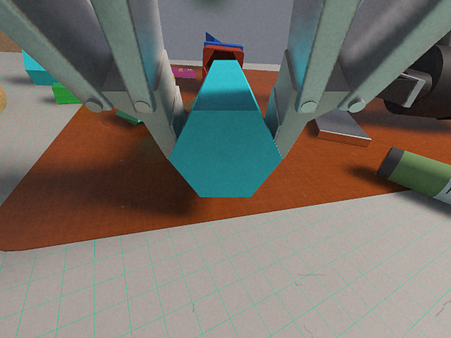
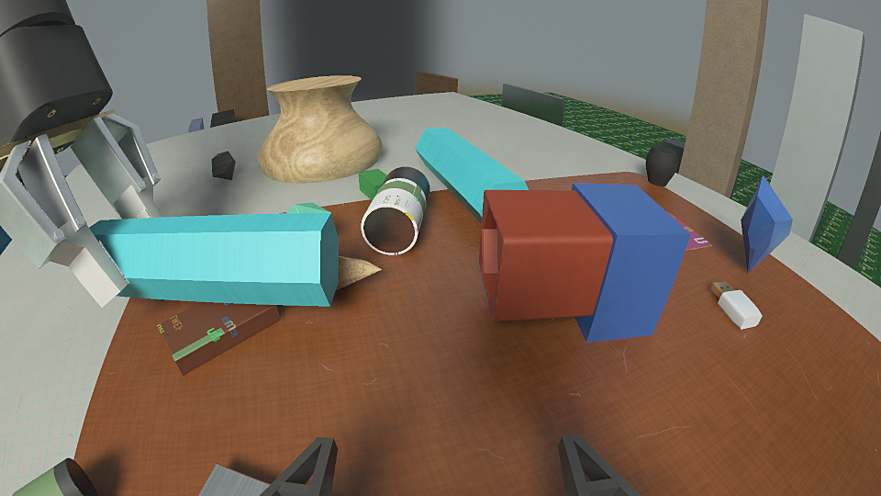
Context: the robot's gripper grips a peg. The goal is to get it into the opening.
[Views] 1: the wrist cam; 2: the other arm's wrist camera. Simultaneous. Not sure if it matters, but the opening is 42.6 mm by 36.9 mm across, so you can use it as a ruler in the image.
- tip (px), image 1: [225, 81]
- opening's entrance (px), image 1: [222, 69]
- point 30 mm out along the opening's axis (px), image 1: [222, 73]
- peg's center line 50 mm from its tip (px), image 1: [225, 95]
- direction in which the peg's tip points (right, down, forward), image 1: [0.00, -0.55, 0.83]
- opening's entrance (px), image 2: [488, 252]
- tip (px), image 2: [330, 259]
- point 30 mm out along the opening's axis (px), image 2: [420, 254]
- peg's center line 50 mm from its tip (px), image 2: [227, 258]
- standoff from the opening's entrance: 0.0689 m
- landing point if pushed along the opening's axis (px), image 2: [489, 256]
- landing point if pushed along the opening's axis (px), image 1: [224, 69]
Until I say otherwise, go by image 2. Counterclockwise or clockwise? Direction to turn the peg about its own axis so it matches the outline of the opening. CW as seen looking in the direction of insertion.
clockwise
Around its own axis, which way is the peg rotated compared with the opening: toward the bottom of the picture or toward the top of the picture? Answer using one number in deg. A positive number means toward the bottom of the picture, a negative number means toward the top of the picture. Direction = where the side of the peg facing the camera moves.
-6
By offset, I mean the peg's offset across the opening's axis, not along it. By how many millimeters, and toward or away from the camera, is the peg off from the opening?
2.3 mm toward the camera.
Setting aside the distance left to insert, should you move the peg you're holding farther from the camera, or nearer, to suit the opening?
Farther
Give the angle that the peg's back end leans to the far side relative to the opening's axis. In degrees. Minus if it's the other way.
0
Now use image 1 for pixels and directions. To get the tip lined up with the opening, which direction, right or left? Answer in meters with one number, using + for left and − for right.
0.0027
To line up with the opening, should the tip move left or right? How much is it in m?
left, 0.0027 m
